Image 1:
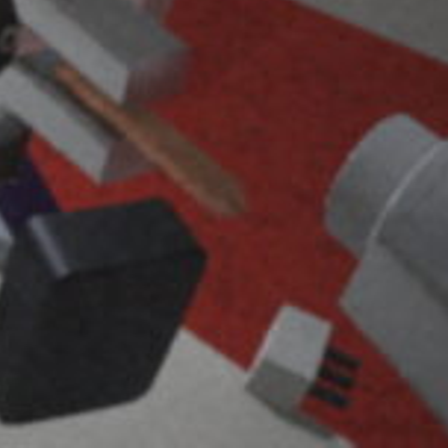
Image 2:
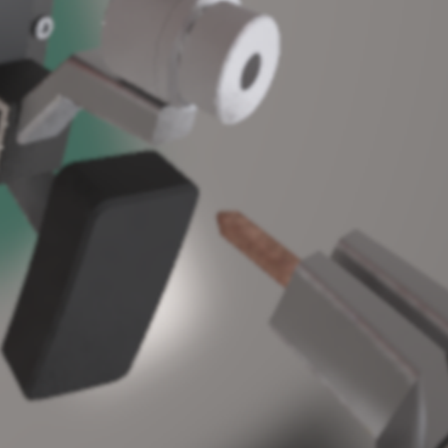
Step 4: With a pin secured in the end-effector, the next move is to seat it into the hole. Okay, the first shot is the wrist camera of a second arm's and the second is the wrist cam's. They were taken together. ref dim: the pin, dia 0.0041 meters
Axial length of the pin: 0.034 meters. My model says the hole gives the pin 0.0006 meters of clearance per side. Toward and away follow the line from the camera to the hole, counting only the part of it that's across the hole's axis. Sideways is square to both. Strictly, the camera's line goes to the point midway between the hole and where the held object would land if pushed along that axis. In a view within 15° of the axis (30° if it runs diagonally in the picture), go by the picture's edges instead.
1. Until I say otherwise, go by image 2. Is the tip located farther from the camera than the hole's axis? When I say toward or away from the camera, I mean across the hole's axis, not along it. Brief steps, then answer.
Image 2: tip at (218, 214), hole at (250, 71)
Image 1: tip at (242, 211), hole at (367, 173)
Let g be the gap along the axis, d the offset away from image 2's camera, and s the offset downward in image 2
s ≈ 18.4 mm
In image 2 it looks 5.2 mm out along the axis: 0.87 g + 0.49 d - 0.04 s = 5.2
In image 1 it looks 10.3 mm across the axis (down is positive): -0.54 d + 0.84 s = 10.3
Solving: g = 1.4 mm, d = 9.5 mm
Final answer: Yes
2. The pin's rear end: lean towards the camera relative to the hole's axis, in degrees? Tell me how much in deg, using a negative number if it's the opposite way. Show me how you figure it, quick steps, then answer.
Tip at (218, 214)
10 mm back along its center line: (263, 250)
If it were straight, that would be at (265, 248)
The difference has a component of 0.4 px closer to the camera
At about 2.5 px/mm, that's 0.4 / 2.5 = 0.2 mm
Its rear end leans asin(0.2 / 10) = 1° that way, so its tip points farther from the camera
Final answer: 1
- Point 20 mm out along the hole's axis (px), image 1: (262, 91)
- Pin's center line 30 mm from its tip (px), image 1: (86, 80)
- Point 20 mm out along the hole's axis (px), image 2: (363, 128)
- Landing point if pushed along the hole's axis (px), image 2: (211, 209)
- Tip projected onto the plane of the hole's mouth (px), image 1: (251, 219)
